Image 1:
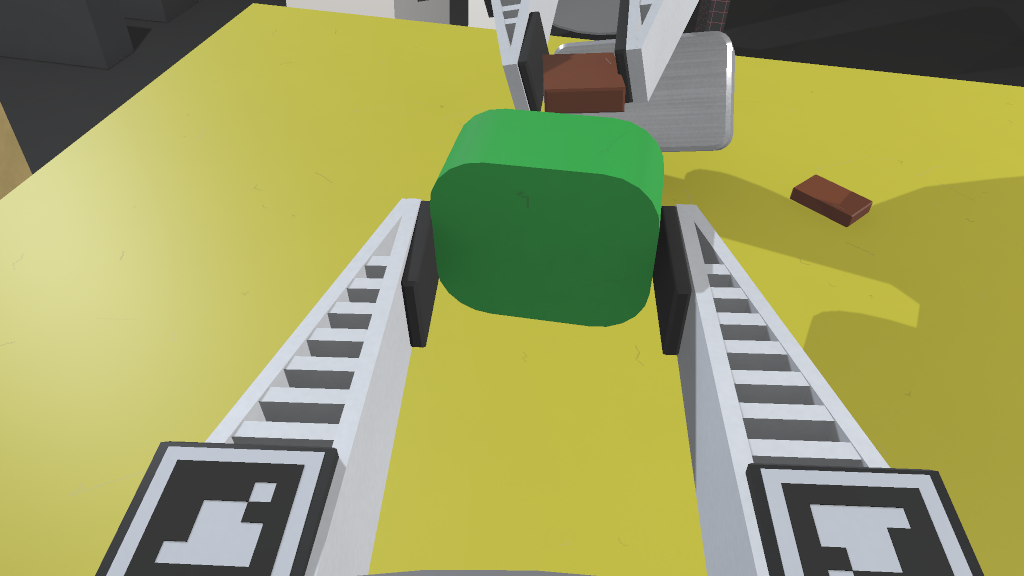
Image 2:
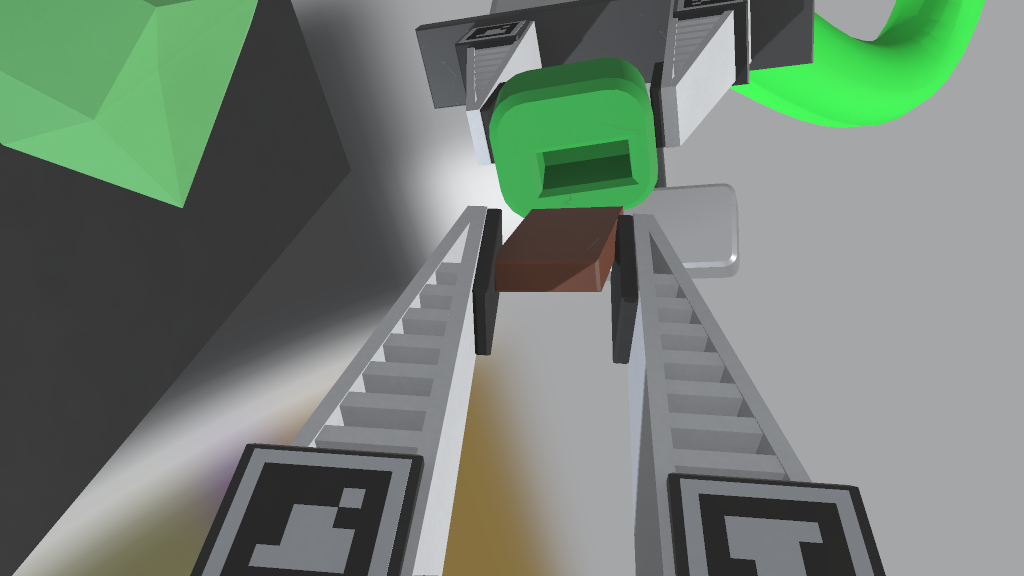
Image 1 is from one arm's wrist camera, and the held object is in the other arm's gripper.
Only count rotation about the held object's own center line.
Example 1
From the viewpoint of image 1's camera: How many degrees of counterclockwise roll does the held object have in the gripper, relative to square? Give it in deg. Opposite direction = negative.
-9

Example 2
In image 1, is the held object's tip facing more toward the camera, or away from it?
toward
